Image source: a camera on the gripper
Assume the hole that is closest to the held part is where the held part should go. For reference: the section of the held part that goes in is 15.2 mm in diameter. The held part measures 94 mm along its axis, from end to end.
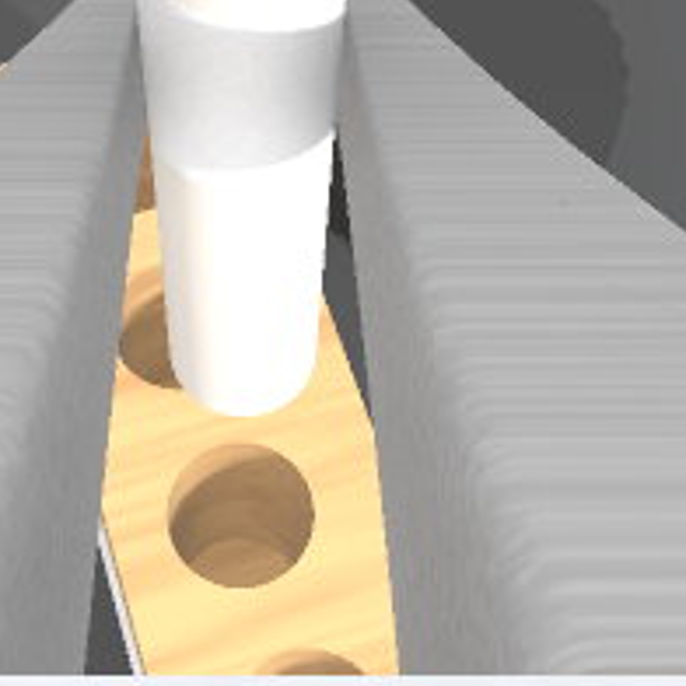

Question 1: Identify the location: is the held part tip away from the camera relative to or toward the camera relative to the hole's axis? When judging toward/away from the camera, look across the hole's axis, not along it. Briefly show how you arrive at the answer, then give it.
Bottom at [242, 351], hole at [240, 513]
Gap along the axis ≈ 43.5 mm
Pushed straight in, it lands at [242, 485]
Its miss has a component of 27.6 px away from the camera
Scale that way ≈ 7.86 px/mm
Offset = 27.6 / 7.86 = 3.5 mm
Answer: away
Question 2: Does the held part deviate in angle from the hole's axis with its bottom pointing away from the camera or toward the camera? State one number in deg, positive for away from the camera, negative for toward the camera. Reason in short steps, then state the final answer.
If it were straight, the held part would be seen about 23° from end-on
It's seen about 24° from end-on
Its tail end leans 24 - 23 = 1° away from the camera, so its bottom points toward the camera
Answer: -1
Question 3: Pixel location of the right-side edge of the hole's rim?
[314, 513]
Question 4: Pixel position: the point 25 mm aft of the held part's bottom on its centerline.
[242, 237]
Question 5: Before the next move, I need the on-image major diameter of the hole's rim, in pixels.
148 px
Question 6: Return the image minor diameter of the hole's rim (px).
146 px
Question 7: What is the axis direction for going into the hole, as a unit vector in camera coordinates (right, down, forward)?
[0.00, 0.54, 0.84]
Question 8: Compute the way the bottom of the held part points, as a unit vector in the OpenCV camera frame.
[0.00, 0.57, 0.82]
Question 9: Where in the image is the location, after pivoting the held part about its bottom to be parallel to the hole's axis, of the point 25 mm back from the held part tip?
[243, 244]
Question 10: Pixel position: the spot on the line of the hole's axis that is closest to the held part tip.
[240, 383]
